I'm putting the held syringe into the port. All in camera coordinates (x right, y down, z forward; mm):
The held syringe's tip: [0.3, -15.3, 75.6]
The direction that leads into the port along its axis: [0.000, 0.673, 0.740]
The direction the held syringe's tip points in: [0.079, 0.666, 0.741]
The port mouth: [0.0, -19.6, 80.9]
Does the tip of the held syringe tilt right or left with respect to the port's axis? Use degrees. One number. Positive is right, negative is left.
+5

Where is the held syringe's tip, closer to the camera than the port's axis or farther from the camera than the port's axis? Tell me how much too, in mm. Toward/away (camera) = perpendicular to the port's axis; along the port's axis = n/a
7 mm closer

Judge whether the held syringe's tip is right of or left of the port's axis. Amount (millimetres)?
0 mm
